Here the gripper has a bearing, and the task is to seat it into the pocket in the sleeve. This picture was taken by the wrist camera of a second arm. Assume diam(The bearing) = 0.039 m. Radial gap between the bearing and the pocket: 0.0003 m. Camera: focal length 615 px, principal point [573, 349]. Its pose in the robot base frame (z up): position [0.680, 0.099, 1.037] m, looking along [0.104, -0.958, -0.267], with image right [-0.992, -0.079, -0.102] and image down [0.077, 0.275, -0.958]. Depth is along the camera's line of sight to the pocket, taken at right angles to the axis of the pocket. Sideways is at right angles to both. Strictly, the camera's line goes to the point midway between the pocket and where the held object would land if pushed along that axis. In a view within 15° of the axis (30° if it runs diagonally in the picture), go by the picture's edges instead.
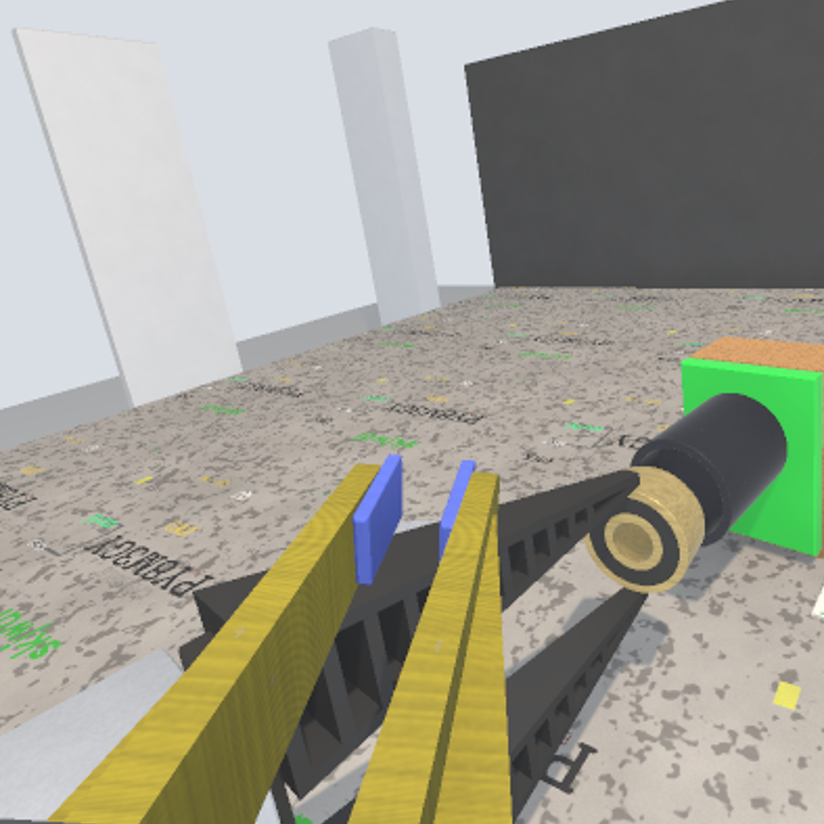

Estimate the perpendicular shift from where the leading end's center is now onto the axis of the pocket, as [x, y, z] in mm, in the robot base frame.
[5.2, -3.6, -6.9]

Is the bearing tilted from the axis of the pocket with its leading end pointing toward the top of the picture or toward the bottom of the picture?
Up

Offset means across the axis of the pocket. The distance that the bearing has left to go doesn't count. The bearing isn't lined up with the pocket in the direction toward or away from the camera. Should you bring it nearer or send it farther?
Farther

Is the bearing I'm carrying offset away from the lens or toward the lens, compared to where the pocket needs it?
It's offset toward the lens.

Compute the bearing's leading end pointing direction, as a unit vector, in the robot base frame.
[-0.40, -0.92, -0.02]

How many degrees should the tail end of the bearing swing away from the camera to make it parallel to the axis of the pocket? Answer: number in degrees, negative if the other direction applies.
8

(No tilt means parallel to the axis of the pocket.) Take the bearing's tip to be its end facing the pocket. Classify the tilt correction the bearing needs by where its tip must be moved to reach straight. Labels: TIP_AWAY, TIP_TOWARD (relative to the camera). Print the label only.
TIP_TOWARD

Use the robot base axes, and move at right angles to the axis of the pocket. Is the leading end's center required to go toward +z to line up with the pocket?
No

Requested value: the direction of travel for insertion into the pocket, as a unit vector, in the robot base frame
[-0.56, -0.83, 0.00]

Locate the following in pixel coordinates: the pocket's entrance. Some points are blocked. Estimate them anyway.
[676, 494]

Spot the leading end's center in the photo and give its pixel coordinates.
[652, 515]

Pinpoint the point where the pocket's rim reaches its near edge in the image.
[705, 469]

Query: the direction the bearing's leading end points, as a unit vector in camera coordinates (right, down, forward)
[0.47, -0.26, 0.84]

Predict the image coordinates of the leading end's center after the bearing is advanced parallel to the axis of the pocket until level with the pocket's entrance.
[689, 482]

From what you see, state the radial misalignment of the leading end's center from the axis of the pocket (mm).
9.3 mm
